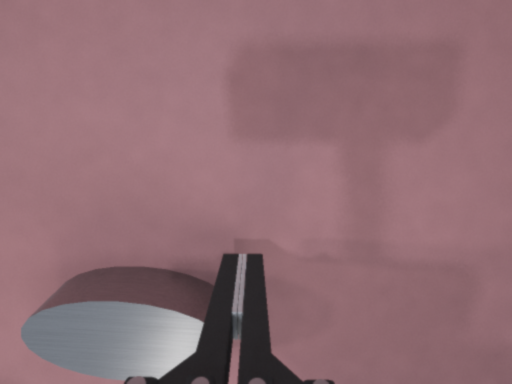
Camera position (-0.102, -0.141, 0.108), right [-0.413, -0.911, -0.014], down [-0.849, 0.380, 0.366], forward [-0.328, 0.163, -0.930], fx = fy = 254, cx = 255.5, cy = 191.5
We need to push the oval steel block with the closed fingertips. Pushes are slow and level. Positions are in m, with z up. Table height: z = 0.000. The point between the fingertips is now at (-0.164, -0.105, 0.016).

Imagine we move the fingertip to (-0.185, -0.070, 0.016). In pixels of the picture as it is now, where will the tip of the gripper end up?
(195, 321)

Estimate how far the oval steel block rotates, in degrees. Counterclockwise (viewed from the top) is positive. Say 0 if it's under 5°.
-13
